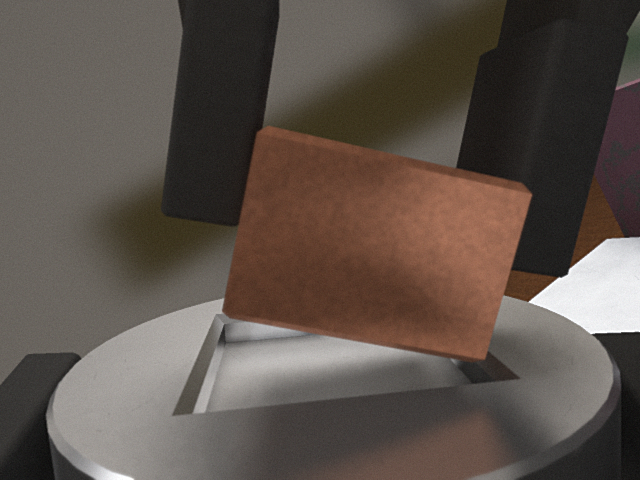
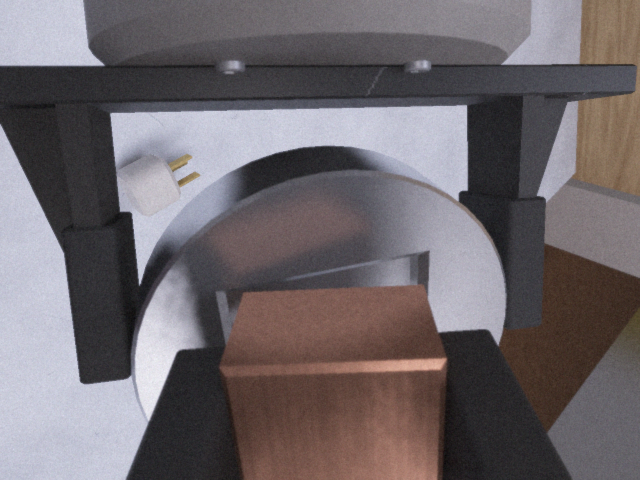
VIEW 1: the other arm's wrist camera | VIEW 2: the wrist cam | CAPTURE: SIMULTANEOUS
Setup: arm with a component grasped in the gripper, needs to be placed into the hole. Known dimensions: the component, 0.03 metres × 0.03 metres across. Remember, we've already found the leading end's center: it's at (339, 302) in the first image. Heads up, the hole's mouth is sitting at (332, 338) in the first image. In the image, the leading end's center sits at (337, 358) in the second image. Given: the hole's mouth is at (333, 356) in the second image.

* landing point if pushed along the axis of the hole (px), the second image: (327, 334)
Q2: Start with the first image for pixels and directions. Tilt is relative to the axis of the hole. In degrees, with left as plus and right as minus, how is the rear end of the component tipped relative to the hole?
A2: -17°
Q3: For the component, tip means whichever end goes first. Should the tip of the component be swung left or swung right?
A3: It should be swung right.
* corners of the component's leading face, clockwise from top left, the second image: (250, 294), (416, 286), (415, 415), (269, 419)
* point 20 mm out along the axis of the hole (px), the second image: (367, 434)
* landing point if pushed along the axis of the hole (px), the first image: (343, 351)
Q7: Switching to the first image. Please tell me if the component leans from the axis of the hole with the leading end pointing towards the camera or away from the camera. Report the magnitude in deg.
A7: away, 2°
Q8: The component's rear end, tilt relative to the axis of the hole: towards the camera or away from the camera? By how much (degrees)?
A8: towards, 2°
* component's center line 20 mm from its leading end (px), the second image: (337, 446)
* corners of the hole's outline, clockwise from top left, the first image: (223, 315), (417, 297), (502, 374), (188, 407)
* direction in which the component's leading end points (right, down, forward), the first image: [-0.21, 0.96, 0.15]
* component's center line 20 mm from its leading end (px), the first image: (372, 161)
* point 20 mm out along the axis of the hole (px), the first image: (322, 208)
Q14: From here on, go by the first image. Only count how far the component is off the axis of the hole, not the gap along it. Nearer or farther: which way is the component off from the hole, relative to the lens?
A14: Nearer
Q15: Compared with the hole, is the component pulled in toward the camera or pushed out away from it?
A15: Pulled in
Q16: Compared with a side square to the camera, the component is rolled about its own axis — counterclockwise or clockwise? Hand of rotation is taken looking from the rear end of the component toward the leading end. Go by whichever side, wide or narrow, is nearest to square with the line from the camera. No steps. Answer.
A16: counterclockwise
